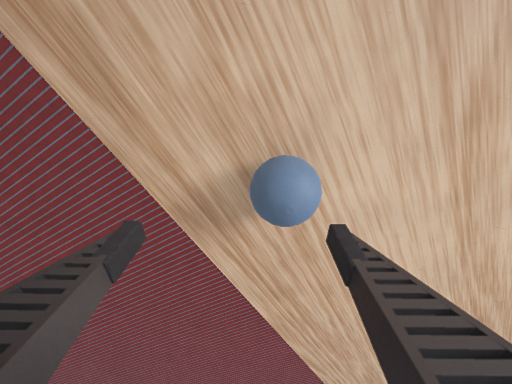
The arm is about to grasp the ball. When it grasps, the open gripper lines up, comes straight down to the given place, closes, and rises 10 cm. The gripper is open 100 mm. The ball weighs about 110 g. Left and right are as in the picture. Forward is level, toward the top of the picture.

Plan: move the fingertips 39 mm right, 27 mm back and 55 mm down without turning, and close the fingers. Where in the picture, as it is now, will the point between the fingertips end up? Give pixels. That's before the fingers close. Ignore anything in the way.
(288, 214)

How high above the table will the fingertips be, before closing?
74 mm

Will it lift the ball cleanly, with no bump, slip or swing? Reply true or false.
false

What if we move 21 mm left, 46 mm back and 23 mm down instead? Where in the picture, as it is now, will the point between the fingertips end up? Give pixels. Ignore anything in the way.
(213, 259)
